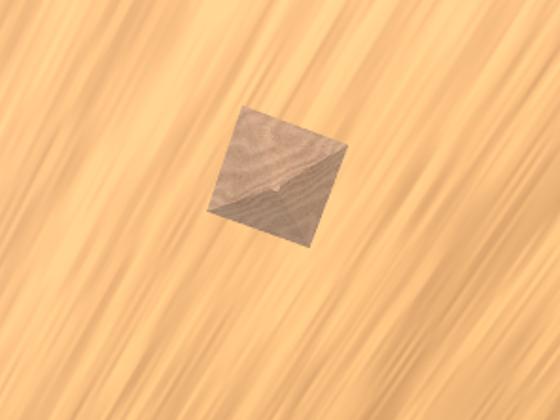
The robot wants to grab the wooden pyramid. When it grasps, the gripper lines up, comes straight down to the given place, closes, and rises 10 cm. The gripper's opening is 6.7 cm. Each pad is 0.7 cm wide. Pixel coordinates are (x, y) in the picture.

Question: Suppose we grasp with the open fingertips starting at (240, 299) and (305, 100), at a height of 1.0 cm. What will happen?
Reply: It slips out of the fingers as they lift.
